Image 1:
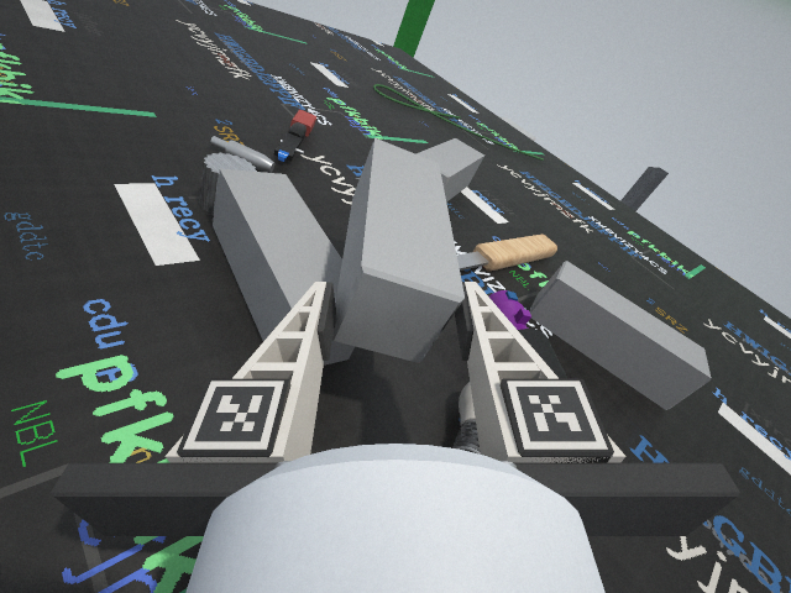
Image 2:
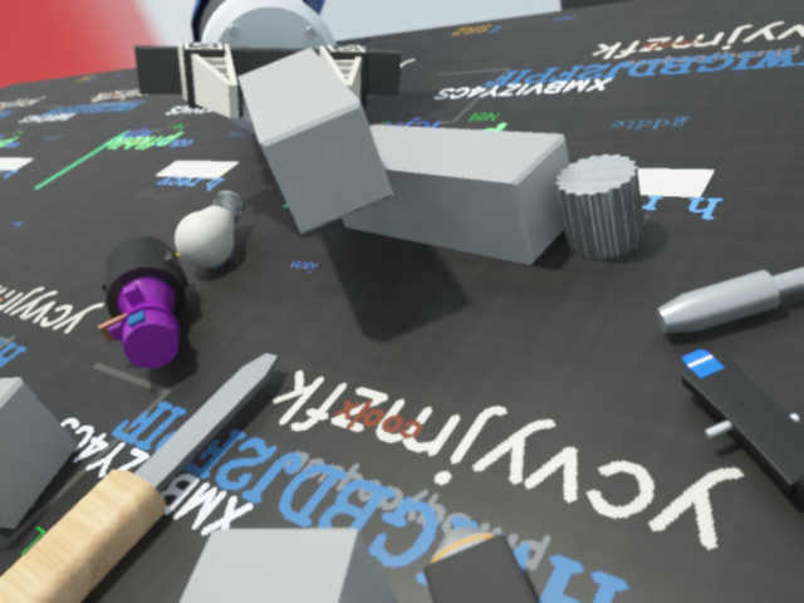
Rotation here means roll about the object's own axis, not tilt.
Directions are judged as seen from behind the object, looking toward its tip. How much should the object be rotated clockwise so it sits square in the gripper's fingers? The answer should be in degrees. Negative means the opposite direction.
-22
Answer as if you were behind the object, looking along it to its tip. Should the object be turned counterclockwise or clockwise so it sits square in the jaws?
counterclockwise
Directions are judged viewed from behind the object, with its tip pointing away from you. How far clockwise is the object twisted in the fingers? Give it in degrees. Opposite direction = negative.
+22
